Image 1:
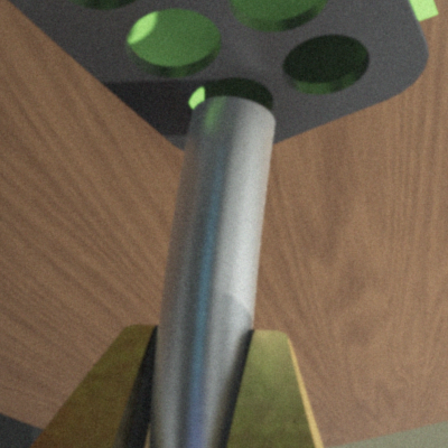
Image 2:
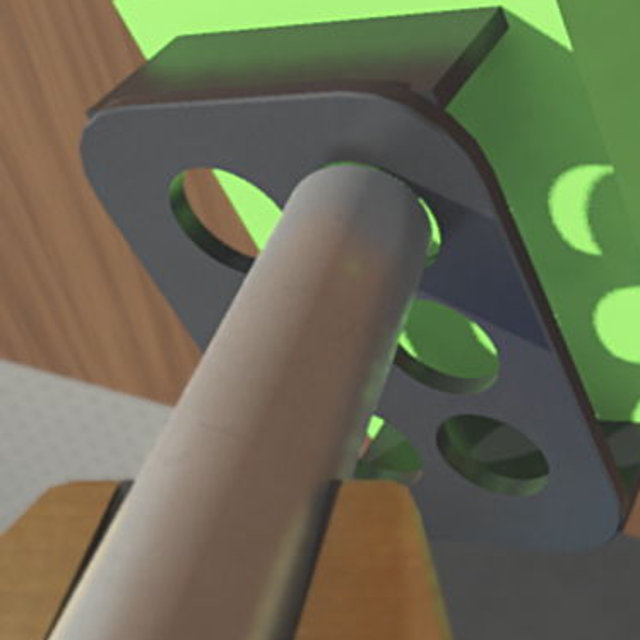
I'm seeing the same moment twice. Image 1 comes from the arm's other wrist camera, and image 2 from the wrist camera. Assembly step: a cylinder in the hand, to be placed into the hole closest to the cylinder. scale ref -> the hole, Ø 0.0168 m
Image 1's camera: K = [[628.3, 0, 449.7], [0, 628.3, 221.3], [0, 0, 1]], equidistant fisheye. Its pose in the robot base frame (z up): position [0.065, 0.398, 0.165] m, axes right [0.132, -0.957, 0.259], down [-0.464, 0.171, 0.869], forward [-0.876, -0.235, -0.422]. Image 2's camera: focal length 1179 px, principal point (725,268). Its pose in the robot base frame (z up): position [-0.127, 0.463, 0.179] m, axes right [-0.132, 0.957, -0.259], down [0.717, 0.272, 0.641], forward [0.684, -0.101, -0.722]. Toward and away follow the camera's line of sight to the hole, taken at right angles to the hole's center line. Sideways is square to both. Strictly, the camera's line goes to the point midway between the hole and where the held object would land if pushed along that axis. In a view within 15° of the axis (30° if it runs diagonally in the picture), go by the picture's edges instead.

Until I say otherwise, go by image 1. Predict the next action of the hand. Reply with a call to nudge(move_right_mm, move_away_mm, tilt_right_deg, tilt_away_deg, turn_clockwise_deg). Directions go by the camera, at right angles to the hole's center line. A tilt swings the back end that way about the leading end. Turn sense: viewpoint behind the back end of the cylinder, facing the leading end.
nudge(-0.2, -1.0, 13, -9, 0)
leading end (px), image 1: (233,118)
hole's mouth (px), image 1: (231,106)
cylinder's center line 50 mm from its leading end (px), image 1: (201,382)
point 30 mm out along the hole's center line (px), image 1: (245,243)
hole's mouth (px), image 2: (372,220)
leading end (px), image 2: (360,226)
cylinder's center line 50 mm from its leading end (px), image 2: (205,578)
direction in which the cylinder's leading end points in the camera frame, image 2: [0.00, -0.59, 0.80]
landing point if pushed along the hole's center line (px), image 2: (370,214)
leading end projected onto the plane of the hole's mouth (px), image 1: (232,109)

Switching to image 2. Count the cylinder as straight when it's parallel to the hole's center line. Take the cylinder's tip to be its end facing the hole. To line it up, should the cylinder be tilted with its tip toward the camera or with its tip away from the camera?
Tilt it 13° with its tip toward the camera.

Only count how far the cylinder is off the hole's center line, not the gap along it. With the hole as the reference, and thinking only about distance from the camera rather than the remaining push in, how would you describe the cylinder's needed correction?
Further from the camera

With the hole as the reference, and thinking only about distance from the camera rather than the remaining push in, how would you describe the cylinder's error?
Closer to the camera than the target

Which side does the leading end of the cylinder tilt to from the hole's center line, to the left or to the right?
left

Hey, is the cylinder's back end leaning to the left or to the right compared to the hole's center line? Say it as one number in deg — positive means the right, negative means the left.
+9
